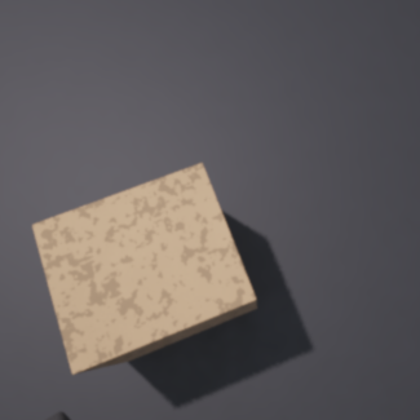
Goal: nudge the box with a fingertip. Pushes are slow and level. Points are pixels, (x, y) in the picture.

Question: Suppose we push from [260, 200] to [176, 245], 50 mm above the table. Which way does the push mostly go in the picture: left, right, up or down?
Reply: left

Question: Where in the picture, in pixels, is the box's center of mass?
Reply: [160, 272]

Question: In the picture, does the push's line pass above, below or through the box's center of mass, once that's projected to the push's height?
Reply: Through it

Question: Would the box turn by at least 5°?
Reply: No.
